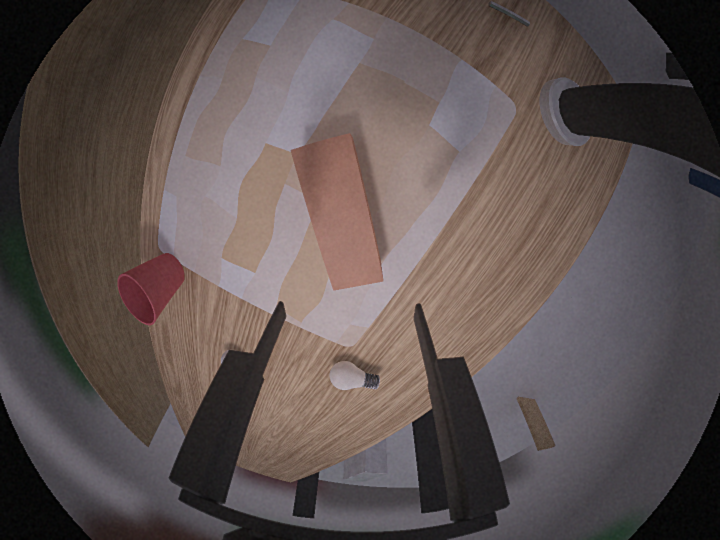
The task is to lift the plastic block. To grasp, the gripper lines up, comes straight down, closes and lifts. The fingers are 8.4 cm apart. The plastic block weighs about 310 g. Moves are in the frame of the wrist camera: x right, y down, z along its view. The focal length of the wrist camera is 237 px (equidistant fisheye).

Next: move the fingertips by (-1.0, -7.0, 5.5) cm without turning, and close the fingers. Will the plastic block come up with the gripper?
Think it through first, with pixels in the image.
Open fingertips: (294, 220) and (388, 219)
Their height above the table: 5.0 cm
Way in: clear.
Between the pads: nothing. They close 0.5 cm short of it.
Answer: No

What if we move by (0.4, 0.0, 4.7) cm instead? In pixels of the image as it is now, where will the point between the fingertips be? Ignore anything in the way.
(356, 301)

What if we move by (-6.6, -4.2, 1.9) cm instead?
(262, 248)
